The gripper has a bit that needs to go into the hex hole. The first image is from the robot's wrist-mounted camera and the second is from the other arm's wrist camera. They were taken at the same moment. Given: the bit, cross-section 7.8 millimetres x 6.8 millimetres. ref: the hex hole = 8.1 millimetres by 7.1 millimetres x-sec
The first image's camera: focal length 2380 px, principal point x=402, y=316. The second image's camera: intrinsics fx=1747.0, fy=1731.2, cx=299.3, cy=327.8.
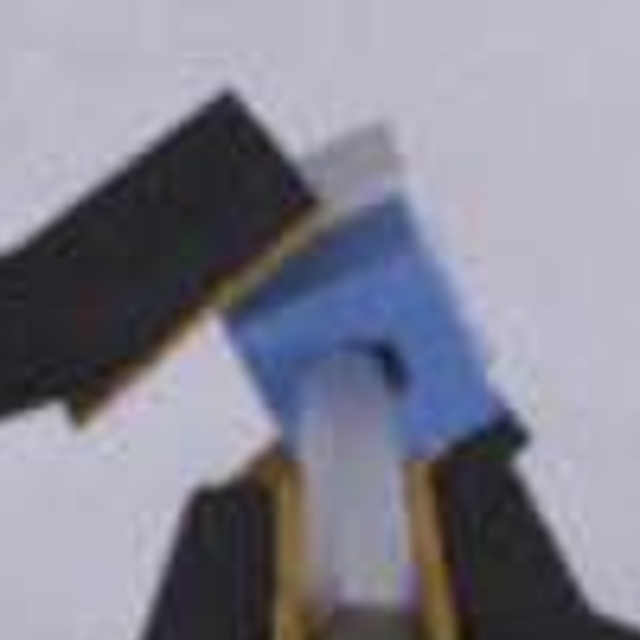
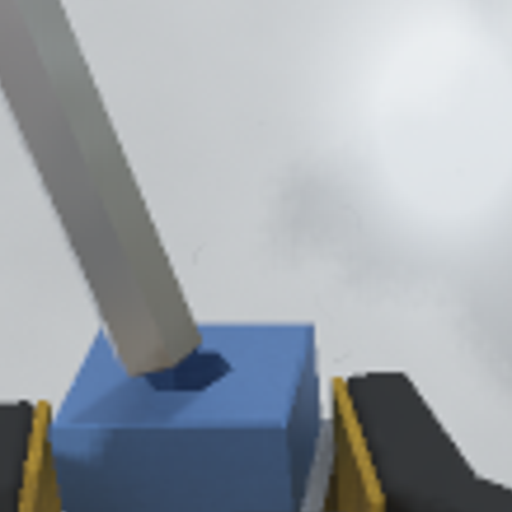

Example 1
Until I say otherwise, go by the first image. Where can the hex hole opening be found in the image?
x=366, y=377
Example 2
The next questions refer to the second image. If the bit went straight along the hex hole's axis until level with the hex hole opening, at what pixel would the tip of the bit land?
x=165, y=380
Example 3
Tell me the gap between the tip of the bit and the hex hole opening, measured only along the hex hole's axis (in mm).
2
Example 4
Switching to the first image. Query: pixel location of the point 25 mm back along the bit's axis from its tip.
x=353, y=480
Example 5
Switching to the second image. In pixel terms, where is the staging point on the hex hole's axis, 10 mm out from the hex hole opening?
x=173, y=263
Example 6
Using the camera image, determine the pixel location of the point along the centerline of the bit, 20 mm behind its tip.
x=69, y=142
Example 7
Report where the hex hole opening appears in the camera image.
x=186, y=370
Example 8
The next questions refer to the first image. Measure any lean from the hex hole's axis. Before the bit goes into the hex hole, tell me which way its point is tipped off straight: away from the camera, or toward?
Away
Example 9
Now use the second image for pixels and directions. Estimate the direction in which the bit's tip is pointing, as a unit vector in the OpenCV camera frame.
[0.33, 0.86, 0.40]
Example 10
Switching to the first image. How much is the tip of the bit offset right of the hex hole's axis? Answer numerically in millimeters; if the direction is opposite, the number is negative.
-2
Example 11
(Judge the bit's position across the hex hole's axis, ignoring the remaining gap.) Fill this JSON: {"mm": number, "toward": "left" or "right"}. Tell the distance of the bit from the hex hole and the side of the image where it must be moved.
{"mm": 2, "toward": "right"}
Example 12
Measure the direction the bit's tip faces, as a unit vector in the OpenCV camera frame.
[-0.05, -0.26, 0.96]
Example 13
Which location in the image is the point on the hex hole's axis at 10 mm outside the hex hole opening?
x=383, y=437
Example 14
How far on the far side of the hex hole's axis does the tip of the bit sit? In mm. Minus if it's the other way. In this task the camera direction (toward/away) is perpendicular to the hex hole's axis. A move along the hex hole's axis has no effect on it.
-1
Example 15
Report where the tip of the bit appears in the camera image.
x=345, y=385
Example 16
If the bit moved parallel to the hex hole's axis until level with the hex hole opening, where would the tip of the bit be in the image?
x=342, y=372
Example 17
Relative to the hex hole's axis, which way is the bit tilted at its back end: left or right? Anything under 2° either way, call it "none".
left
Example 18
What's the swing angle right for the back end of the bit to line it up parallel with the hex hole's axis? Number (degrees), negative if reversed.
3
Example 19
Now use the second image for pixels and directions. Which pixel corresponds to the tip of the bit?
x=162, y=357
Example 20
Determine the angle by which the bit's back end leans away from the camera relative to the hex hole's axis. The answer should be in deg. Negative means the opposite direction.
4
